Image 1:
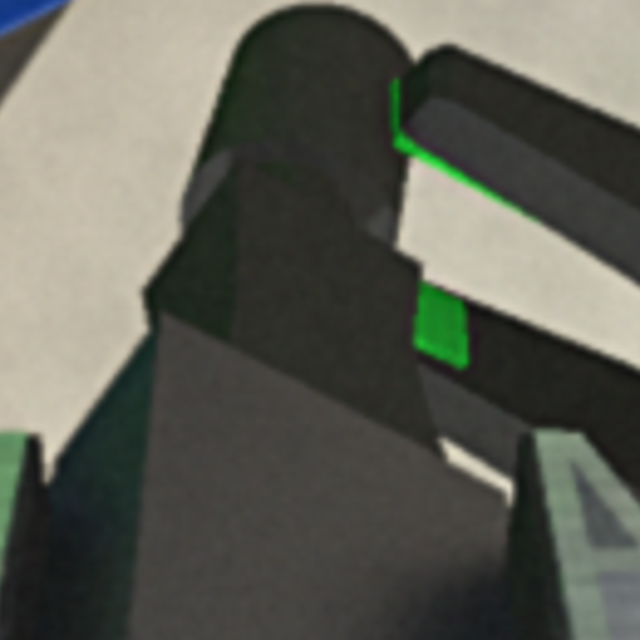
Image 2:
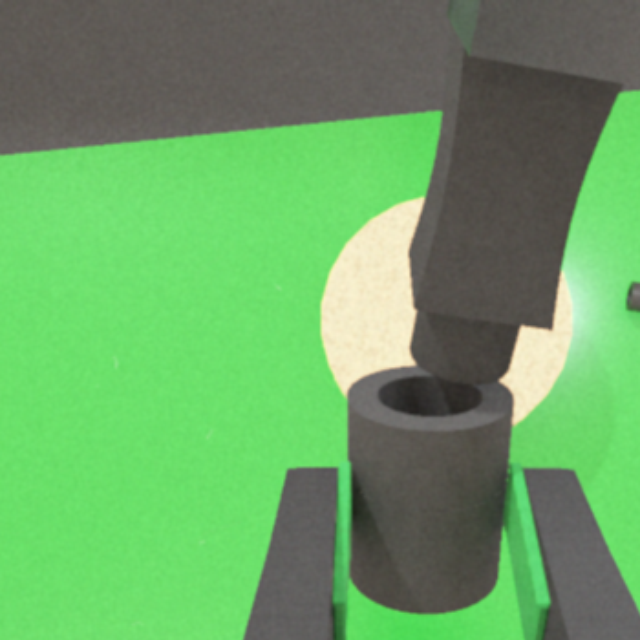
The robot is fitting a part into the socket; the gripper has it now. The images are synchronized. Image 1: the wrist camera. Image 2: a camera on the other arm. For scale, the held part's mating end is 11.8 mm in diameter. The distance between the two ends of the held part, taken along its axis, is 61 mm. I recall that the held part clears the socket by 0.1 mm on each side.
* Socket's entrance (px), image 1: (287, 231)
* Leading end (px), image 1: (281, 218)
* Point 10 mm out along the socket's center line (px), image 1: (268, 303)
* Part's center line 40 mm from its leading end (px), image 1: (282, 548)
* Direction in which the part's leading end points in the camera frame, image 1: [0.00, -0.65, 0.76]
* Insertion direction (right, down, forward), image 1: [0.15, -0.70, 0.70]
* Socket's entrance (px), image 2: (430, 395)
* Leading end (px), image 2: (458, 361)
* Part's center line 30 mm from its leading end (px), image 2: (524, 79)
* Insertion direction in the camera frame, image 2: [-0.01, 0.87, 0.49]
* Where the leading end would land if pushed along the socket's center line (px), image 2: (457, 388)
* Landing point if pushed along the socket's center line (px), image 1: (287, 195)

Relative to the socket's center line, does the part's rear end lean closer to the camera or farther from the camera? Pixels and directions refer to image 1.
Closer

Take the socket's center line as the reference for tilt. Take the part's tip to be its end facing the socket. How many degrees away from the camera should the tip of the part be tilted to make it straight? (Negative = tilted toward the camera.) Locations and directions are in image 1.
-6.5°

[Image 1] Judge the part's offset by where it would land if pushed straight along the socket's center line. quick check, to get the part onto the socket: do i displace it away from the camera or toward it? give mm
away from the camera, 4 mm

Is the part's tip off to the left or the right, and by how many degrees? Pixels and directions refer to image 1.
The left, 7.6°

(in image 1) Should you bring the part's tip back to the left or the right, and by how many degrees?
The right, 7.6°

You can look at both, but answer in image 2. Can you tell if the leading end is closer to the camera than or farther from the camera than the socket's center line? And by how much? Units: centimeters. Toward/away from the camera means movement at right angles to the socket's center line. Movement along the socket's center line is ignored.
Farther, 0.2 cm
